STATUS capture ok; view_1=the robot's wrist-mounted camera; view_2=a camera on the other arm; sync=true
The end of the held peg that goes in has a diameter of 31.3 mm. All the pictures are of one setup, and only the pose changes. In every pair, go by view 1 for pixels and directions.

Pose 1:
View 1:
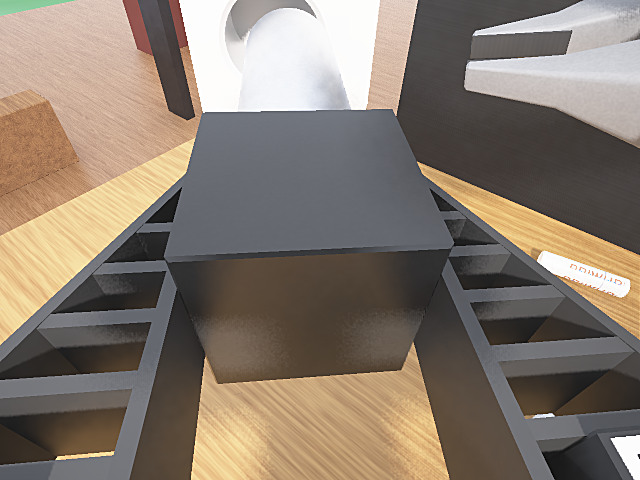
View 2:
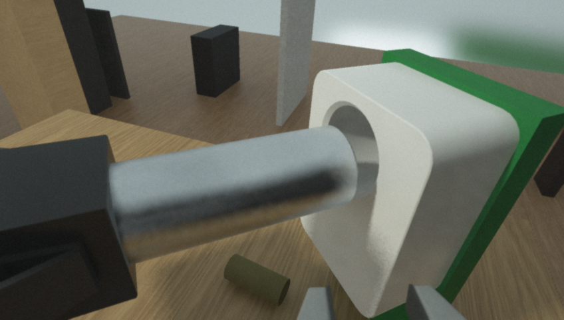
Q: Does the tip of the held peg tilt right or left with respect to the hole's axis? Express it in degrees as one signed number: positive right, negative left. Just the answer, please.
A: 0.5
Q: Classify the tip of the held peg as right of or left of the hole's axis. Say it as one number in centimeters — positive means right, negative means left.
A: 0.54
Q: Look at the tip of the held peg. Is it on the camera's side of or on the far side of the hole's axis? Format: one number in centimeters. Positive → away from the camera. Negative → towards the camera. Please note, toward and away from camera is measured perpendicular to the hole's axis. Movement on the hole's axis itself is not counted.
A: 0.16
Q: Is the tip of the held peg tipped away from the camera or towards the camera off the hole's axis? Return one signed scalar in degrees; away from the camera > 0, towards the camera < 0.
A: 0.3

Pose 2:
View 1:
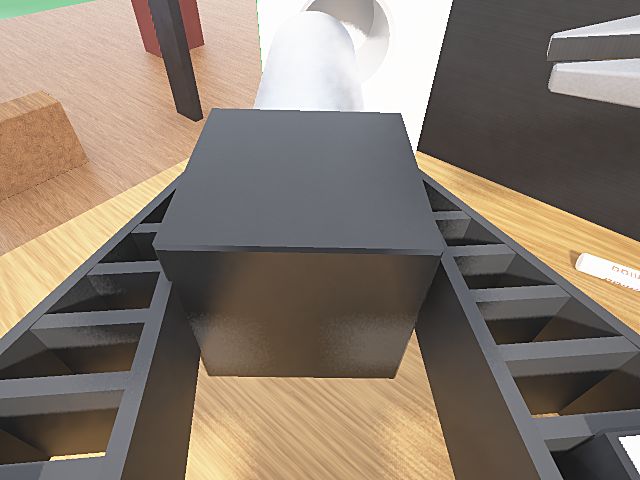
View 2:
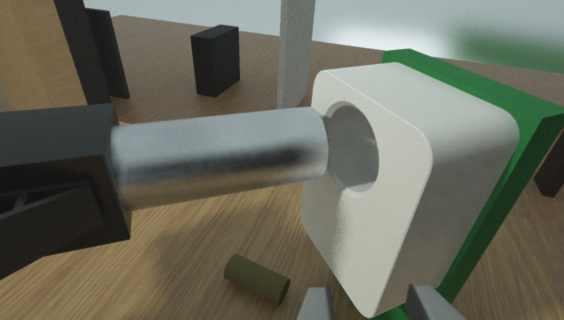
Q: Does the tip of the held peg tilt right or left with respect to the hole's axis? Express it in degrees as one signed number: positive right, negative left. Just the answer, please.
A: 4.7
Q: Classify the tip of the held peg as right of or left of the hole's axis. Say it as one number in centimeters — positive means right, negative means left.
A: -1.24
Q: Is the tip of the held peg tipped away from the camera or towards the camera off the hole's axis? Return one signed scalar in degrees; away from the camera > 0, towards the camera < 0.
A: 2.2
